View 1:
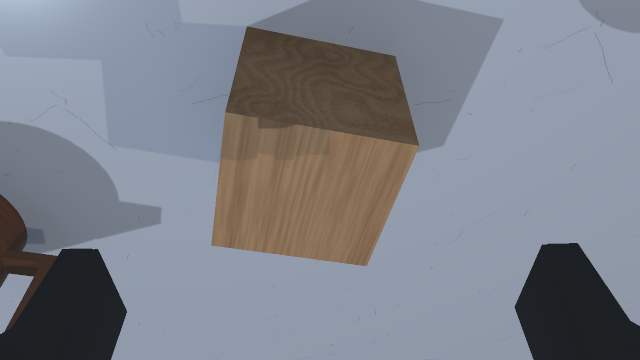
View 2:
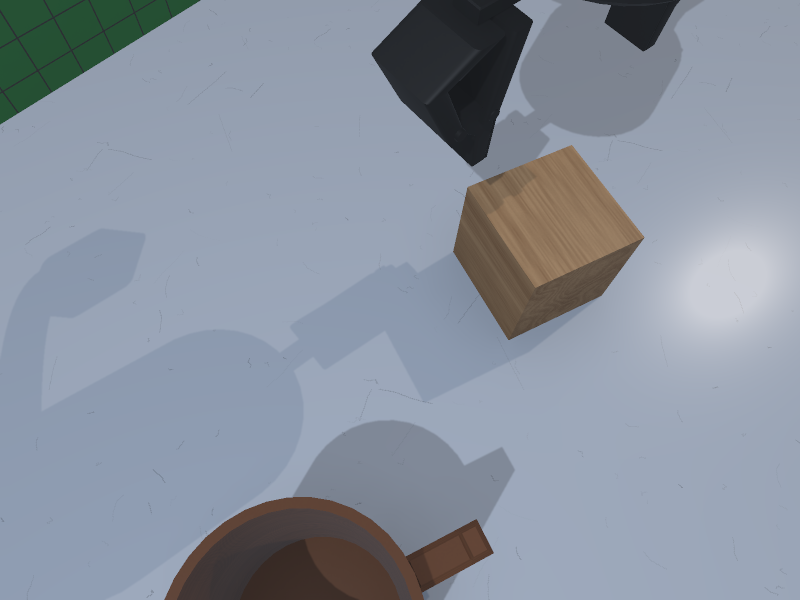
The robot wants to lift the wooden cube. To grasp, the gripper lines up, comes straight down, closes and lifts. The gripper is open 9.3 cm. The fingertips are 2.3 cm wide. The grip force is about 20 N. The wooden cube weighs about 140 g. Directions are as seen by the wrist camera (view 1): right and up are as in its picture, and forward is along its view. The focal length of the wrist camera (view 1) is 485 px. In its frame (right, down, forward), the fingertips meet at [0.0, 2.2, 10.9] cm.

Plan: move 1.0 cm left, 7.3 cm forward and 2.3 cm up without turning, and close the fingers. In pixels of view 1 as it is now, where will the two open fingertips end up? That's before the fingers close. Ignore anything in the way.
[170, 179] and [417, 176]

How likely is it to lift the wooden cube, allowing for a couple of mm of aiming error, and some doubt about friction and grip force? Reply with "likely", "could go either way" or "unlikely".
likely

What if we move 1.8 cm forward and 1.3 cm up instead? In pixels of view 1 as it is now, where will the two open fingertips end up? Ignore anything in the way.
[143, 216] and [497, 213]
